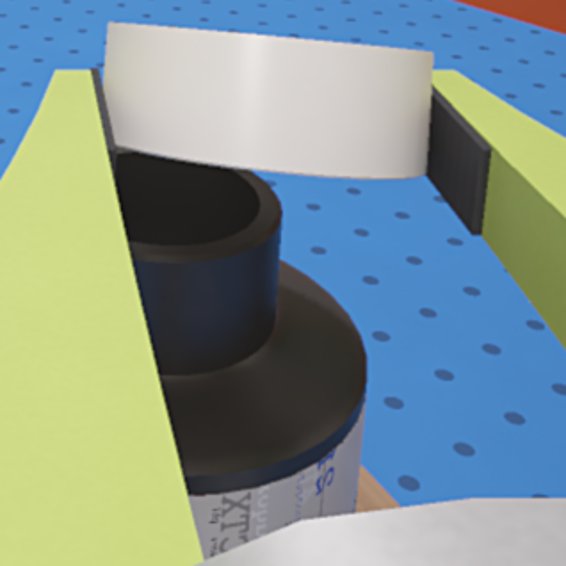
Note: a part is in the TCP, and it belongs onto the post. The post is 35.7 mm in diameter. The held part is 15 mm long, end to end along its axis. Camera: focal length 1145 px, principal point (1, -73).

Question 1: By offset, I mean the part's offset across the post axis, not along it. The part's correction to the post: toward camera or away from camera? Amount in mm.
Away from camera, 13 mm.

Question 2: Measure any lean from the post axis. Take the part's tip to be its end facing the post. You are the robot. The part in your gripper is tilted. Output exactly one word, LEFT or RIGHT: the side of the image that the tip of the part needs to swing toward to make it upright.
RIGHT

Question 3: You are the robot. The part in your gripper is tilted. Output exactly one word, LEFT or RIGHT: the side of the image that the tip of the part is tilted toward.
LEFT

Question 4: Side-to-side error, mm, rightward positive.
13 mm

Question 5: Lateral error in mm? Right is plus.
13 mm

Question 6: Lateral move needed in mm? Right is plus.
-13 mm

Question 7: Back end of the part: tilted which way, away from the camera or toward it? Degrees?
Away from the camera, 20°

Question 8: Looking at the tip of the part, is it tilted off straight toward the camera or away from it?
Toward

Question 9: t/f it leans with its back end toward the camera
false
